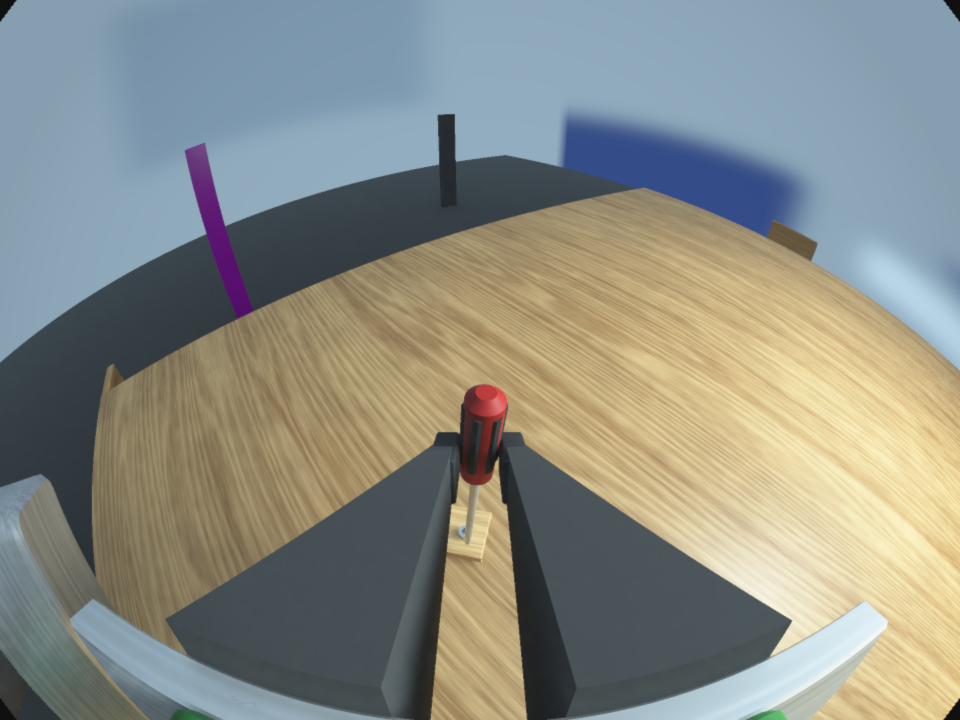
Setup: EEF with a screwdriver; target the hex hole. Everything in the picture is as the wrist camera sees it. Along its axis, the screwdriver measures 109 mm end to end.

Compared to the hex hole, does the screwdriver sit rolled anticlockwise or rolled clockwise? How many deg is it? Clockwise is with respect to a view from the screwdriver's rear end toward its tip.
Unclear from this view: probably between 3.0 deg clockwise and 35.0 deg anticlockwise. I'd look again from closer, or from another side.

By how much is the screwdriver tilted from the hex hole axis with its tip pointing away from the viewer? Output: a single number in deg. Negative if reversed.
1.2

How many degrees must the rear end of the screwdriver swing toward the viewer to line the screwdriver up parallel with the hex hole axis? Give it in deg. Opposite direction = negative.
-1.2

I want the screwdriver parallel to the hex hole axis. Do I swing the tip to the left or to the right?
right

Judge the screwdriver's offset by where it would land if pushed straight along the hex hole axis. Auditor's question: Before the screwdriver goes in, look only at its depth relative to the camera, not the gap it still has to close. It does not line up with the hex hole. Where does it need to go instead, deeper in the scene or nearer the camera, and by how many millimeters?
Deeper in the scene, 8.5 mm

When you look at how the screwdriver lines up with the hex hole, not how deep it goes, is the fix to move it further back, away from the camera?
Yes
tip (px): x=467, y=541
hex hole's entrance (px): x=465, y=531
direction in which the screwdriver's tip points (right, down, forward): [-0.07, 0.74, 0.67]
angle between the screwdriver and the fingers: 56.3 deg
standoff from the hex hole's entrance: 0.0067 m
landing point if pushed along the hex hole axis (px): x=467, y=546
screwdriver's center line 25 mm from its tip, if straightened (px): x=465, y=522
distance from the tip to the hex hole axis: 0.0085 m
